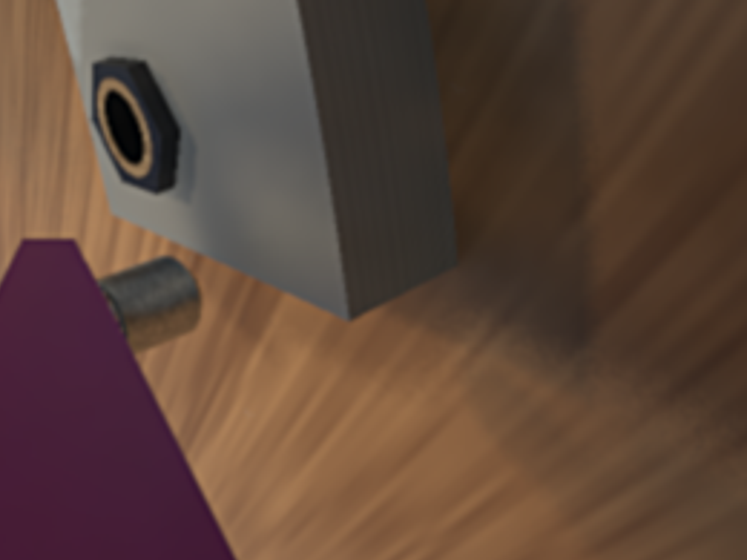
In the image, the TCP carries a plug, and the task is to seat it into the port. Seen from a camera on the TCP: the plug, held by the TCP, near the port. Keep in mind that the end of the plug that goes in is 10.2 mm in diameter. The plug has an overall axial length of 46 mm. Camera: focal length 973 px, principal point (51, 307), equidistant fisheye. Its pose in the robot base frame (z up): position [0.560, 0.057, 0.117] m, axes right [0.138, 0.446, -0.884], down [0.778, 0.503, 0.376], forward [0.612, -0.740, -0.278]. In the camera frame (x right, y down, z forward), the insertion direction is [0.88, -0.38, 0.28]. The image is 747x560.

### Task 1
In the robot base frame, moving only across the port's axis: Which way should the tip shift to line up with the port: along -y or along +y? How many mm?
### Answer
-y, 18.6 mm
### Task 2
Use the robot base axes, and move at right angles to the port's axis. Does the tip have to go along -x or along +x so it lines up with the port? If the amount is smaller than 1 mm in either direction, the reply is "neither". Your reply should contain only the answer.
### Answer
-x
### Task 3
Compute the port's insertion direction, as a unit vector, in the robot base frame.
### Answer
[0.00, 0.00, -1.00]
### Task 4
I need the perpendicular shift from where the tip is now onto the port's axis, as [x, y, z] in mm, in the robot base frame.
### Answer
[-14.0, -18.6, 0.0]
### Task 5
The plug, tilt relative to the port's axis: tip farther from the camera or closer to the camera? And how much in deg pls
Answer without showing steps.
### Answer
farther, 10°
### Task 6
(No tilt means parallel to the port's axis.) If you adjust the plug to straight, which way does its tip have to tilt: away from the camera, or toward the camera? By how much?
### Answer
Toward the camera, 10 degrees
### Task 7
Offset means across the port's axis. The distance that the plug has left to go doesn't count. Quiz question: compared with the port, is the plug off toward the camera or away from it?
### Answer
Toward it
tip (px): (184, 291)
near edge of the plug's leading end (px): (200, 287)
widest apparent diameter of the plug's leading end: 57 px
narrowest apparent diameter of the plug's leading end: 32 px
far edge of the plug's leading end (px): (169, 294)
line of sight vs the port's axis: 66°
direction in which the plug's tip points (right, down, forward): [0.84, -0.30, 0.44]
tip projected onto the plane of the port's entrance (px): (208, 280)
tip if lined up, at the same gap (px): (99, 136)
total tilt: 11°
